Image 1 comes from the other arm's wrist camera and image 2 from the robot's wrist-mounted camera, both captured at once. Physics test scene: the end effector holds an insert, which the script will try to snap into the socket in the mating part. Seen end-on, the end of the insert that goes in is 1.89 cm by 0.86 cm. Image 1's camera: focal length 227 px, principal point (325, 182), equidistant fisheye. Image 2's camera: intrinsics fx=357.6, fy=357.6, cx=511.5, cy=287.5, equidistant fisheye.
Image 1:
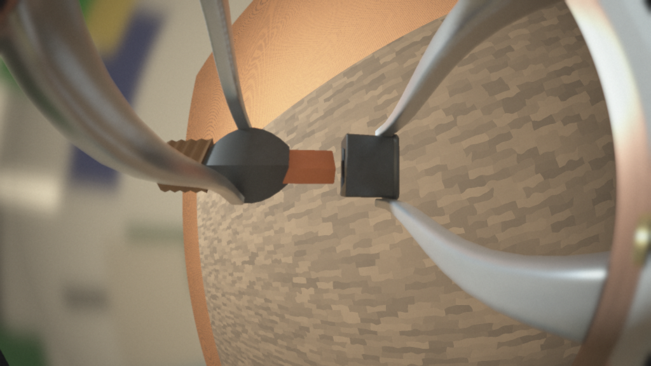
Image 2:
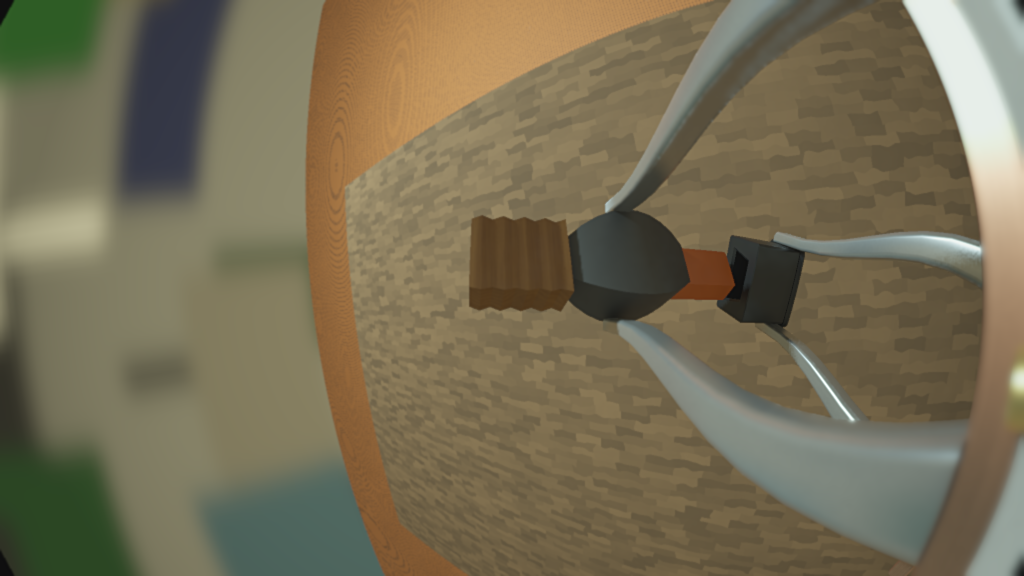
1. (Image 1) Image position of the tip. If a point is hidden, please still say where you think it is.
(333, 165)
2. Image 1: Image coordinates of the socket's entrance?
(343, 166)
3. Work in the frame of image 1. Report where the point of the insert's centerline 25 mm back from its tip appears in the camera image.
(285, 164)
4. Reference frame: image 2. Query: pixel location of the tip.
(724, 273)
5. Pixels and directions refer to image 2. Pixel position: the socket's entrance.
(736, 277)
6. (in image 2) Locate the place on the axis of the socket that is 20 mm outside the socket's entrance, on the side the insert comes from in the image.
(696, 273)
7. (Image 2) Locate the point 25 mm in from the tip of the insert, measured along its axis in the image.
(673, 270)
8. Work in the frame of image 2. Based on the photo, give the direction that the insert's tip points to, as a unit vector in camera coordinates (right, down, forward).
[0.99, 0.02, 0.10]
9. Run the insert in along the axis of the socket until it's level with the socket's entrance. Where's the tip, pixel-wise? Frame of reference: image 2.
(734, 274)
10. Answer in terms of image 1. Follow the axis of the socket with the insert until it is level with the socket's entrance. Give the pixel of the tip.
(342, 165)
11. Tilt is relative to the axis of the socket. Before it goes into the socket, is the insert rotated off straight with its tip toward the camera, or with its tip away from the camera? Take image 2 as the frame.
It's rotated with its tip away from the camera.
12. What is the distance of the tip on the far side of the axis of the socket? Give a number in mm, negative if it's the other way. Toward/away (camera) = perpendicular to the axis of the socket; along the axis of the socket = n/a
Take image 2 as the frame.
1.7
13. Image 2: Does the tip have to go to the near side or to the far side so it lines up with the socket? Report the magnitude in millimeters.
1.7 mm to the near side
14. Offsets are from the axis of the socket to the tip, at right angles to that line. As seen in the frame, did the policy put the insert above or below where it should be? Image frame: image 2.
Above
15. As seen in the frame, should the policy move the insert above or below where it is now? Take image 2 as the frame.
Below
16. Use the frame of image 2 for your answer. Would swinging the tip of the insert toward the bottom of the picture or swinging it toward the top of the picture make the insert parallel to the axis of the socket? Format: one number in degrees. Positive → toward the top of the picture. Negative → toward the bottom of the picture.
-2
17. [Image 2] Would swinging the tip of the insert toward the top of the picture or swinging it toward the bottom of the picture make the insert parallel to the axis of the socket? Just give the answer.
down
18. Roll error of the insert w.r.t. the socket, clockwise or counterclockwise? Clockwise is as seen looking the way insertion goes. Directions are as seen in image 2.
counterclockwise
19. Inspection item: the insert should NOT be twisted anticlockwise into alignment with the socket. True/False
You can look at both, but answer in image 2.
True
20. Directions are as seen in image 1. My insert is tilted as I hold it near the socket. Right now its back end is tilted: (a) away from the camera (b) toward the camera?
b
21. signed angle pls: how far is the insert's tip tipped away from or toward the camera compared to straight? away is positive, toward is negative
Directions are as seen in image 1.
+4°
